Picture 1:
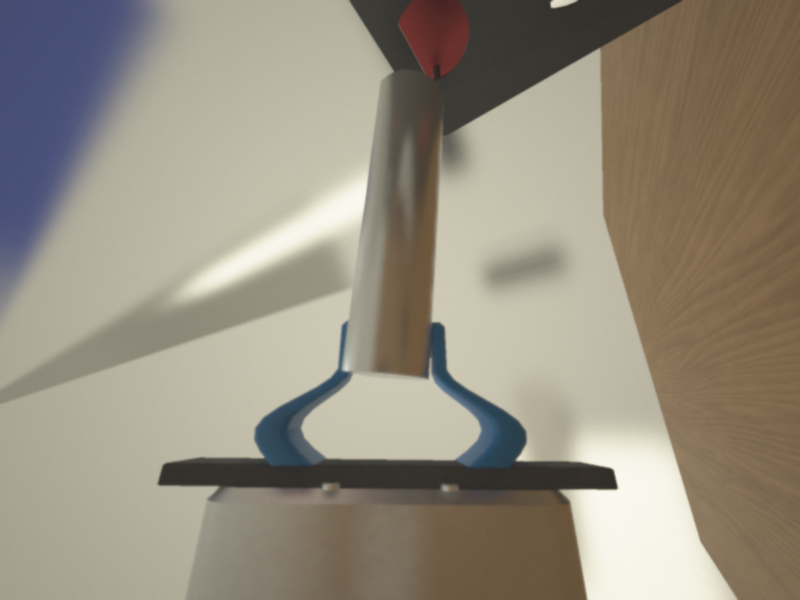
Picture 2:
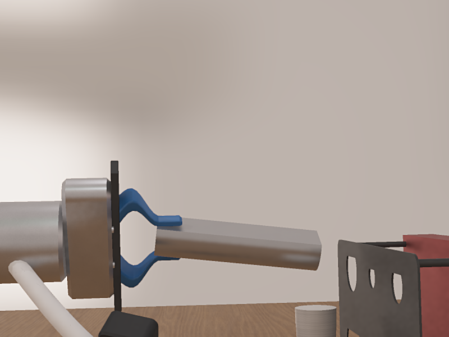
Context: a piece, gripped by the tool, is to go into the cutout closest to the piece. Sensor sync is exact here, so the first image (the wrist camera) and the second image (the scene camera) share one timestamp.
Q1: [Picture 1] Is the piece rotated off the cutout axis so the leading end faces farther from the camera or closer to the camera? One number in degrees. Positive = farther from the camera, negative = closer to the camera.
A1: -3

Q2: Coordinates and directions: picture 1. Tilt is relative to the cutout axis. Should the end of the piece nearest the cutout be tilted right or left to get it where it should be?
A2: left

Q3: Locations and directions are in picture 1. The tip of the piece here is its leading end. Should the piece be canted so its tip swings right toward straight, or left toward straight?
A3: Left

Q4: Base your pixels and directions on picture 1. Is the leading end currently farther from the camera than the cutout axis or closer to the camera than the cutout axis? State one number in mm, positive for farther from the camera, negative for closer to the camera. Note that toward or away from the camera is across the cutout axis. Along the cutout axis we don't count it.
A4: 11.1

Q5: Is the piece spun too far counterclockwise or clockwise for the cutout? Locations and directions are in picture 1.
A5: Clockwise

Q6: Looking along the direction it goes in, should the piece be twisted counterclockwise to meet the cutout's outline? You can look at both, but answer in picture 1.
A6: Yes.
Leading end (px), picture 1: (408, 107)
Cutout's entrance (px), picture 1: (431, 41)
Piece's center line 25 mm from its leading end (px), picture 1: (404, 149)
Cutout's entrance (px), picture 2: (351, 269)
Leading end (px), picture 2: (317, 249)
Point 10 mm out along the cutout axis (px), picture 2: (338, 269)
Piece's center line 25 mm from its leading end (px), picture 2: (285, 246)
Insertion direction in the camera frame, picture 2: [1.00, -0.02, 0.08]
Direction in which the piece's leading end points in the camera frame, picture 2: [0.99, 0.10, 0.07]
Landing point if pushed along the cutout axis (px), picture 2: (349, 248)
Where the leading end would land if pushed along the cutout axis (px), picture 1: (406, 72)
